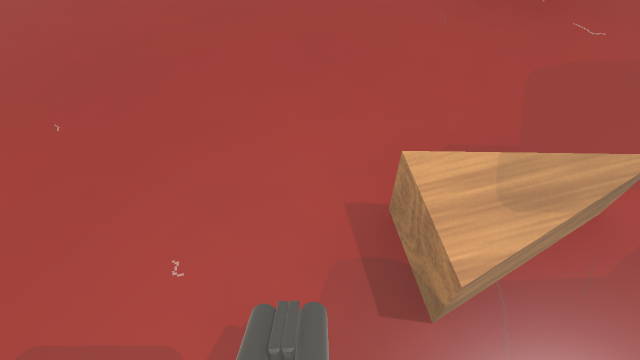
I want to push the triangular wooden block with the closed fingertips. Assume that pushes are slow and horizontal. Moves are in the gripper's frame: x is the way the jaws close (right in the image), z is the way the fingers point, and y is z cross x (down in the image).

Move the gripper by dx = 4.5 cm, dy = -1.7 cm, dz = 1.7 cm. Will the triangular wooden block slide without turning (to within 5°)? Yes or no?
Yes

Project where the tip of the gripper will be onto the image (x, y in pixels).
[456, 236]
